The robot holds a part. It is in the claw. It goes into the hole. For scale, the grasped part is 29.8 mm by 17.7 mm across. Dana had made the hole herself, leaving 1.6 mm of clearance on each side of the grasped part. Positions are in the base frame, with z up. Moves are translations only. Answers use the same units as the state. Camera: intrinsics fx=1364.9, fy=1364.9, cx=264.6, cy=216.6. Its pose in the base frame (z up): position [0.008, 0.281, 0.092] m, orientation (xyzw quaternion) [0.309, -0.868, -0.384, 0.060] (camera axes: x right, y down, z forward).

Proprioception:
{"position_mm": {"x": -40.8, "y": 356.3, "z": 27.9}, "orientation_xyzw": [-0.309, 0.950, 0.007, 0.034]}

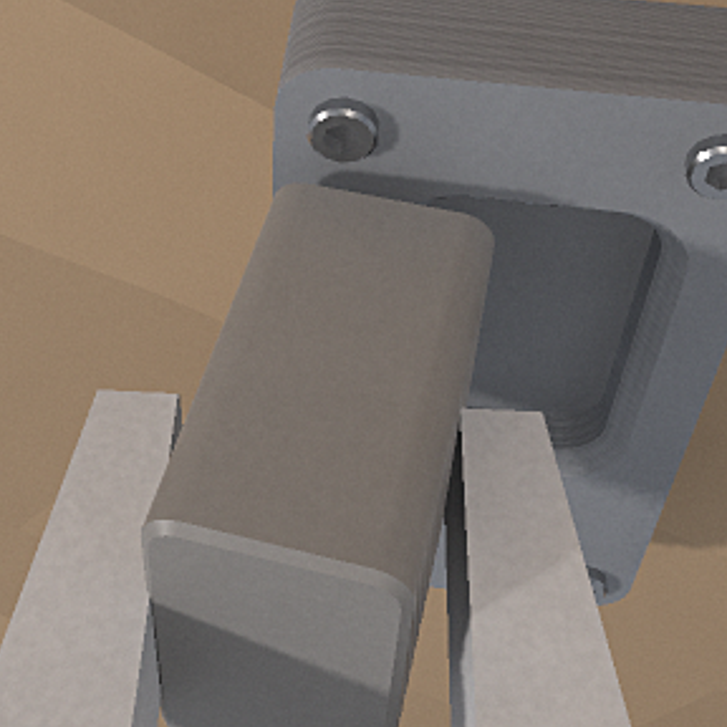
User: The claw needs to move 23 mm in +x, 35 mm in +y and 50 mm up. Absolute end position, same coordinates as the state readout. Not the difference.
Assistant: {"x": -17.8, "y": 391.3, "z": 77.9}
